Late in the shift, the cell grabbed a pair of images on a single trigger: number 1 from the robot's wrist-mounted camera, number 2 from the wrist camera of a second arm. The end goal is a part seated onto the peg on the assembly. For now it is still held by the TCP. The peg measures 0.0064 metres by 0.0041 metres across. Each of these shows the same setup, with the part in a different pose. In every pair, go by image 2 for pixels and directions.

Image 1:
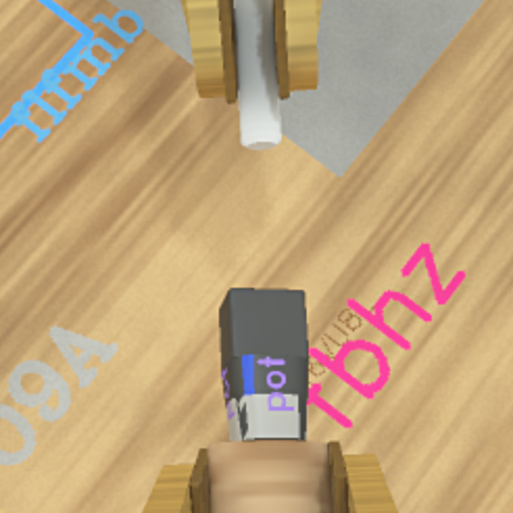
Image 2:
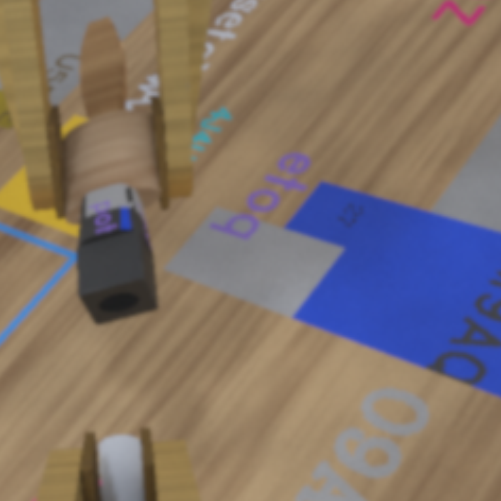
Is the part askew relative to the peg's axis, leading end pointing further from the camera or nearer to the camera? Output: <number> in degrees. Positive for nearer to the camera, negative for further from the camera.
0.0

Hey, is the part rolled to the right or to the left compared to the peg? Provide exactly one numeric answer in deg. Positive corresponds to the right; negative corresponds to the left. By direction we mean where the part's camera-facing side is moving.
-15.3

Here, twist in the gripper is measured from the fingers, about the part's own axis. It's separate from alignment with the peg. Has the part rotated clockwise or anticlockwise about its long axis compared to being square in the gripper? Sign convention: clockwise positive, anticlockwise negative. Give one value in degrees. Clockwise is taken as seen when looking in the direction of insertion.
15.3

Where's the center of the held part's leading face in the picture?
(118, 302)

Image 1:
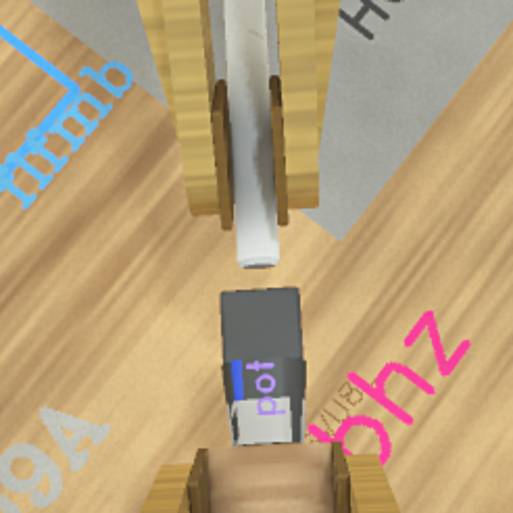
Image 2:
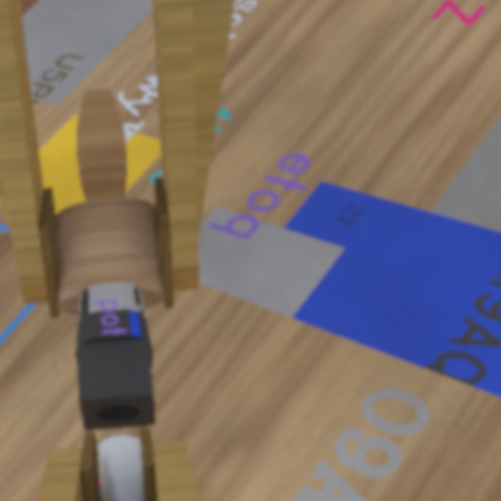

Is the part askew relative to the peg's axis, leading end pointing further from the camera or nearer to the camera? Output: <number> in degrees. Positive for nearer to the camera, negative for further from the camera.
0.0

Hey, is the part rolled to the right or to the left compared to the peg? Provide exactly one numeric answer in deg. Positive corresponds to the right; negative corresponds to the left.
0.0

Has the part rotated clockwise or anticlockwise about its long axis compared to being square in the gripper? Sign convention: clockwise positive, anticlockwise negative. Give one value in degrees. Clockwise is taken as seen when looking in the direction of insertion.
0.0

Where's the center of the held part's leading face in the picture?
(118, 413)
